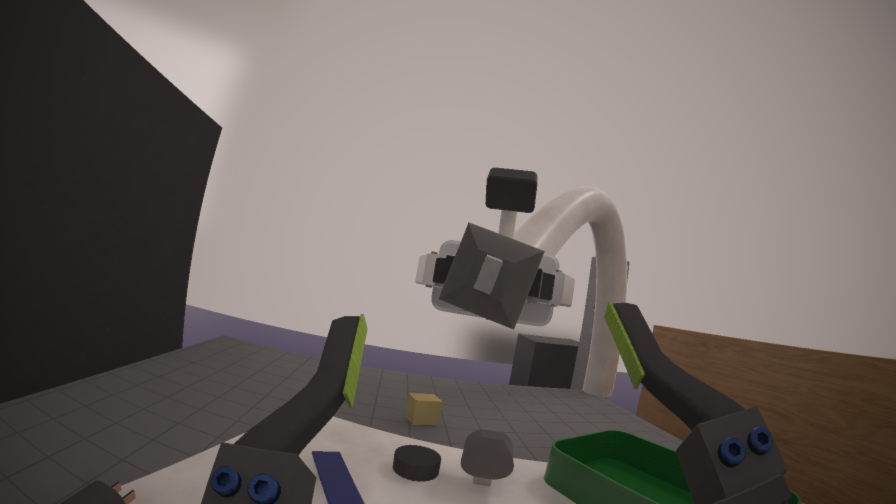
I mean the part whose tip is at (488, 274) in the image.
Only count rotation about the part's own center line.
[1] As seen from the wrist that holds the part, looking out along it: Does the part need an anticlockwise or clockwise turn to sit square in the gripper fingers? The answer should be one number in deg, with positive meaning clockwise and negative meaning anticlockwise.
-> +13
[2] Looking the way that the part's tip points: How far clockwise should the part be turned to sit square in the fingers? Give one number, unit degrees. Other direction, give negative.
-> +13
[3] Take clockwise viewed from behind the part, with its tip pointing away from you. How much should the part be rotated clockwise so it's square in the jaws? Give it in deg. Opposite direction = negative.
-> +13
